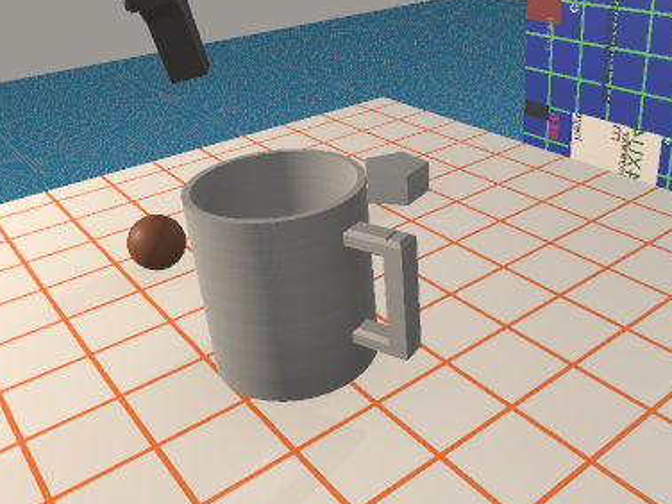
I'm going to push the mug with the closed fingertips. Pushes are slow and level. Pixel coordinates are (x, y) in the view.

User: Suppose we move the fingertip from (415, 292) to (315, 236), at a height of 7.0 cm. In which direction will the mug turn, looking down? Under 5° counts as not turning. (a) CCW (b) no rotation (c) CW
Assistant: b
